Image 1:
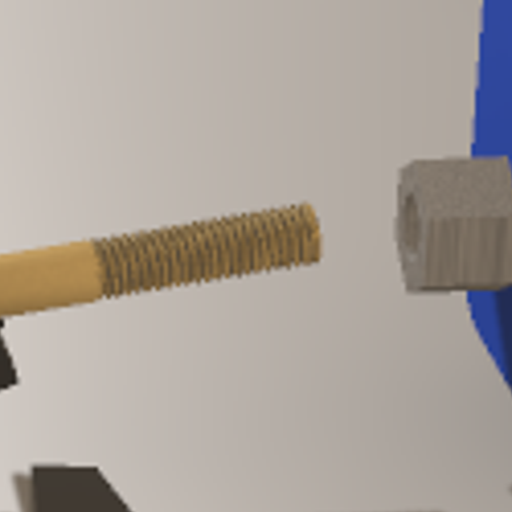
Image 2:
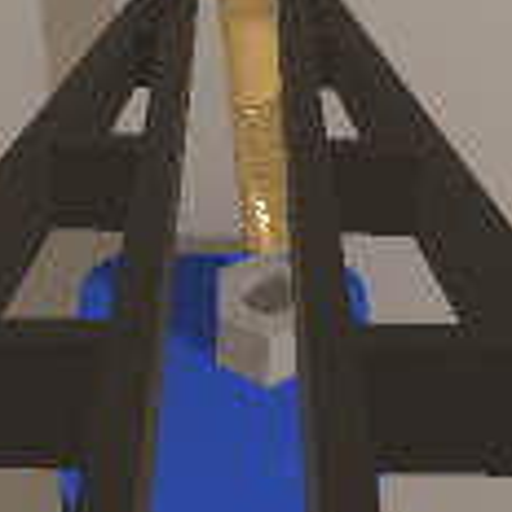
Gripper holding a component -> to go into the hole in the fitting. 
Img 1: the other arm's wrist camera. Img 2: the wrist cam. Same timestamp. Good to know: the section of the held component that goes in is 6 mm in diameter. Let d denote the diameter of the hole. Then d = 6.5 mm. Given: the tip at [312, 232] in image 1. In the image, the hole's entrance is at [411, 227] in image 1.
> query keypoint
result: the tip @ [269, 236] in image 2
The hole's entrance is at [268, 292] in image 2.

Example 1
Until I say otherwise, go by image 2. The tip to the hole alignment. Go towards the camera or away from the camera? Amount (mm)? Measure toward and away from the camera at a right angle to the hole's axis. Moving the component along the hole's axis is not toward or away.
0 mm
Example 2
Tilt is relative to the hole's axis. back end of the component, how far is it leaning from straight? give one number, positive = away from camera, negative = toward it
+5°
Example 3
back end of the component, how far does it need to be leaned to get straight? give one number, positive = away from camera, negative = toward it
-5°
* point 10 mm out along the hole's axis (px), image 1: [306, 231]
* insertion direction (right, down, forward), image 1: [1.00, -0.04, 0.08]
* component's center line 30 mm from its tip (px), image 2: [247, 21]
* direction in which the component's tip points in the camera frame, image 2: [0.08, 0.88, 0.47]
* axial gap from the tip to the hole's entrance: 9 mm
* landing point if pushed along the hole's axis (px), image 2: [267, 291]
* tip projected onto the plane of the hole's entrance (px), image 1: [411, 229]
